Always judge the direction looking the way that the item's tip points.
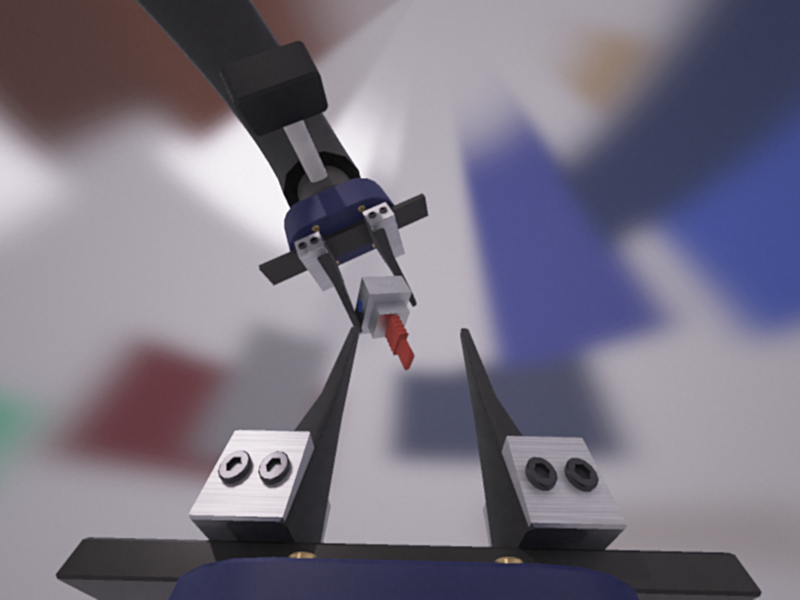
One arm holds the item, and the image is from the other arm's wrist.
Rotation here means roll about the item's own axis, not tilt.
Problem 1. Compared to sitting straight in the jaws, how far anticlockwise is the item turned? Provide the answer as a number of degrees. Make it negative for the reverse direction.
+30
